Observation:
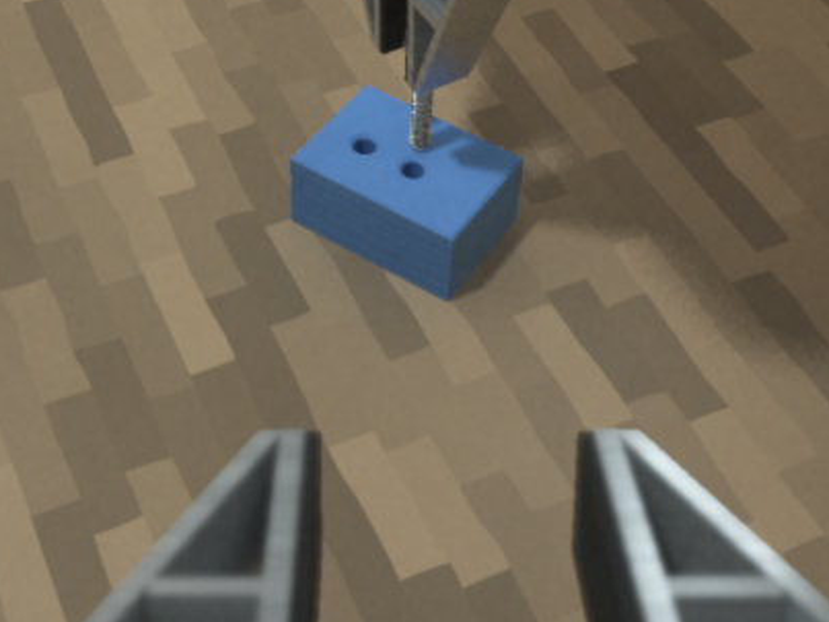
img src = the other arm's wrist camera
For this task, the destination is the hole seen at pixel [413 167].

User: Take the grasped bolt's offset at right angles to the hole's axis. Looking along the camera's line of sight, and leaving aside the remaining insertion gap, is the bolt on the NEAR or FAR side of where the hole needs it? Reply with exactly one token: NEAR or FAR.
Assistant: FAR
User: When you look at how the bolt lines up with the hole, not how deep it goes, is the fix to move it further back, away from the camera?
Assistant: No
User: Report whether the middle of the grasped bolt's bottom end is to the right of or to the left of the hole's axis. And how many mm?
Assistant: 0.9 mm right
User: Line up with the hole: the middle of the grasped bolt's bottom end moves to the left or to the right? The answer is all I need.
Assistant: left
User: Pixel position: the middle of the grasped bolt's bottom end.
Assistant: (419, 142)
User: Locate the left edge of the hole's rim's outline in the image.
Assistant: (401, 166)
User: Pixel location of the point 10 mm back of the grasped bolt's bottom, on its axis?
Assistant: (422, 104)
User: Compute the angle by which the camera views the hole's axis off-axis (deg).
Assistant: 44.7
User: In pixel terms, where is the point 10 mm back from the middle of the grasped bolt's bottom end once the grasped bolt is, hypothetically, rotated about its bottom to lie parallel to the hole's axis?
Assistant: (422, 104)
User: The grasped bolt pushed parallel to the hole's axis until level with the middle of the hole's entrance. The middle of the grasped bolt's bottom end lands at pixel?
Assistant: (419, 147)
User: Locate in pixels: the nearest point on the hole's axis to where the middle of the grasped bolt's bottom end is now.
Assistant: (413, 162)
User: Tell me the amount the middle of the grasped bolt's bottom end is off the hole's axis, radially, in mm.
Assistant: 5.6
